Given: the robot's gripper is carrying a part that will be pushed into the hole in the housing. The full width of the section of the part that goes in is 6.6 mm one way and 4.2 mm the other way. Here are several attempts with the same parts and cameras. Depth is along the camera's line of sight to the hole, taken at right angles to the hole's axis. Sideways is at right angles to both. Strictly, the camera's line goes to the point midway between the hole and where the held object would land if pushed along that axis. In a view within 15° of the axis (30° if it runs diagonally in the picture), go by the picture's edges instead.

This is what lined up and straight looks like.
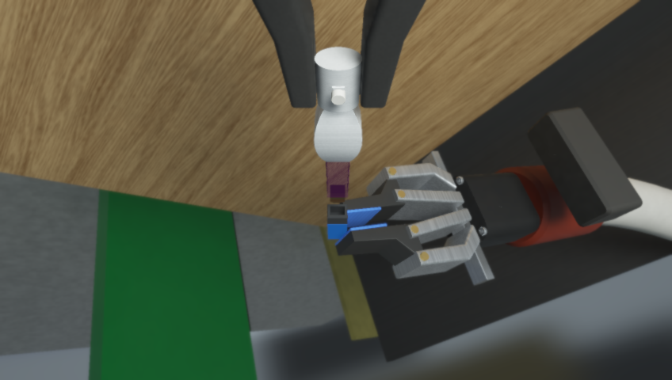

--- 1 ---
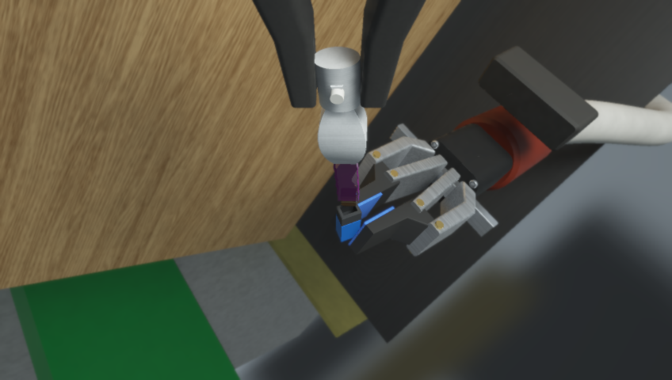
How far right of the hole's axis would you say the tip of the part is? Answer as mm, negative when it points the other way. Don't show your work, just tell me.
0.0
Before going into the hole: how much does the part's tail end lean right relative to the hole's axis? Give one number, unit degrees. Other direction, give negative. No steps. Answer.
-4
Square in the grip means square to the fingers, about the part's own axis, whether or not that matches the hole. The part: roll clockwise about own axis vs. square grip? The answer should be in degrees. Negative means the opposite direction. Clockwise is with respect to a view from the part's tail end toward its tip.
4
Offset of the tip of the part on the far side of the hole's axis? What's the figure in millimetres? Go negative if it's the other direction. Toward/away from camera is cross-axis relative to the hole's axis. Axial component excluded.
1.5
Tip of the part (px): (349, 203)
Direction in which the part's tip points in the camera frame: [0.07, 0.53, 0.84]
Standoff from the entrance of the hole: 2.6 mm

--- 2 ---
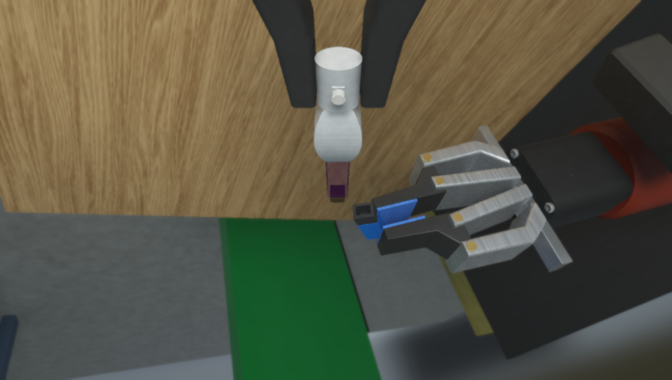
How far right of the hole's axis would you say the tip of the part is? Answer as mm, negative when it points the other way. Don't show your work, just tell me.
-7.4
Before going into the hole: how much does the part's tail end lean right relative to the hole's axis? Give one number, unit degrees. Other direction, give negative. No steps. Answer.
16
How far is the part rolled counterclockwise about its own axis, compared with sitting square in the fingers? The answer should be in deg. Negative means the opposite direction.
0
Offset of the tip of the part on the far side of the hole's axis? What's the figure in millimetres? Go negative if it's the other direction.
7.6
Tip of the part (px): (337, 199)
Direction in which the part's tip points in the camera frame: [0.00, 0.51, 0.86]
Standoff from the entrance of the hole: 7.5 mm

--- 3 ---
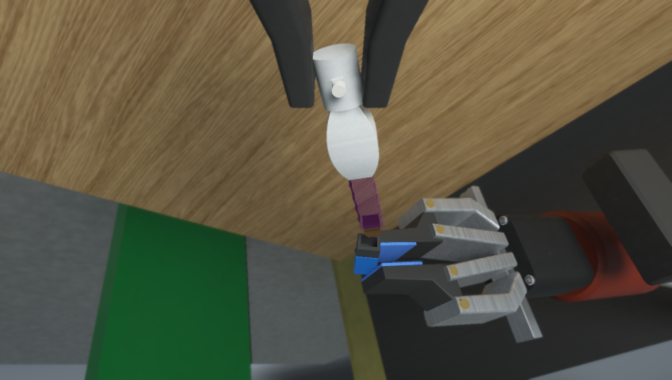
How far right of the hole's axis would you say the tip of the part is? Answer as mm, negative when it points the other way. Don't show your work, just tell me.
1.4
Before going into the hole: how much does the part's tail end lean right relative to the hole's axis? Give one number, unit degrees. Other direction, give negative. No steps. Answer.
-15
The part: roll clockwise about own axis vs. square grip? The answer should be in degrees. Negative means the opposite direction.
1
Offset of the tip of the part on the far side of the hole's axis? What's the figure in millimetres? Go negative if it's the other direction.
2.2
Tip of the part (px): (373, 234)
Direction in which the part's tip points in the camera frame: [0.21, 0.72, 0.66]
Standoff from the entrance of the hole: 3.3 mm

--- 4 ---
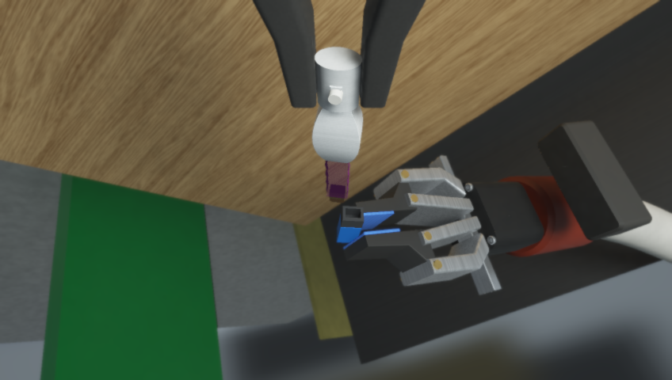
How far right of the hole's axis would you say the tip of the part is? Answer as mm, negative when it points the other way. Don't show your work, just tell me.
-8.4
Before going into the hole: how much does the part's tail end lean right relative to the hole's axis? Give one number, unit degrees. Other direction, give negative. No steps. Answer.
-5
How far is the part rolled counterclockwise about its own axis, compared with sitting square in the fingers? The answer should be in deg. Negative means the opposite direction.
-8
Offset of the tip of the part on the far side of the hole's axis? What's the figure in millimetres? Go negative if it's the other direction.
4.0
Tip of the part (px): (337, 199)
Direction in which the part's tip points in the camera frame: [0.00, 0.51, 0.86]
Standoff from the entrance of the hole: 1.4 mm

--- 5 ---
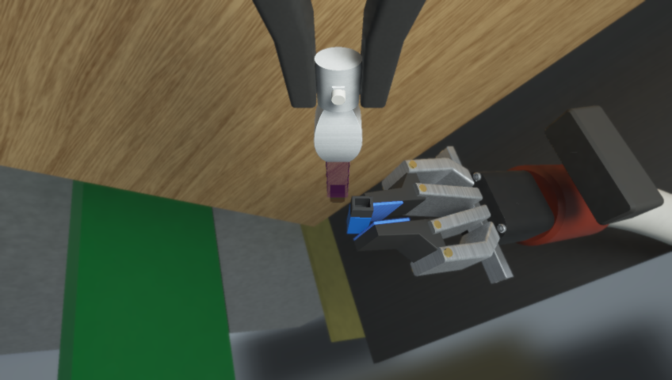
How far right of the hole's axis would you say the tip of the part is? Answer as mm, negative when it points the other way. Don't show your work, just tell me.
-11.5
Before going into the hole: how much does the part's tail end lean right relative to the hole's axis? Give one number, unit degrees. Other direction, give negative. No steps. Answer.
-3
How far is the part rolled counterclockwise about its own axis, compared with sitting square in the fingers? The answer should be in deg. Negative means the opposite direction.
0
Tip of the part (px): (337, 199)
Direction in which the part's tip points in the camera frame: [0.00, 0.51, 0.86]
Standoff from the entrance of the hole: 0.3 mm
